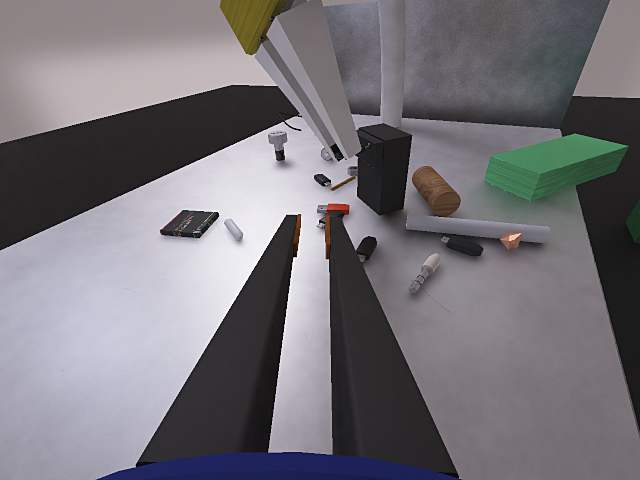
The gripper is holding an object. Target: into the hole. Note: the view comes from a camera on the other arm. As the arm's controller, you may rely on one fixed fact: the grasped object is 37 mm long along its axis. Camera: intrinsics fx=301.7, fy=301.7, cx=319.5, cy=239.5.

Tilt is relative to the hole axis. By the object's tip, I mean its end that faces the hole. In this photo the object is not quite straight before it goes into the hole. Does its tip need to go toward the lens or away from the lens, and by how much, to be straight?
Toward the lens, 6°
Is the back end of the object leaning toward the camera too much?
Yes
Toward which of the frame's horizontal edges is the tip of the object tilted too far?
Toward the top edge
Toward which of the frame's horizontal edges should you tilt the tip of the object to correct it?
Toward the bottom edge
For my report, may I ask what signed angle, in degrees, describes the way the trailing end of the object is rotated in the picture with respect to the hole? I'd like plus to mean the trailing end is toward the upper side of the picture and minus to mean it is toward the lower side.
-3°
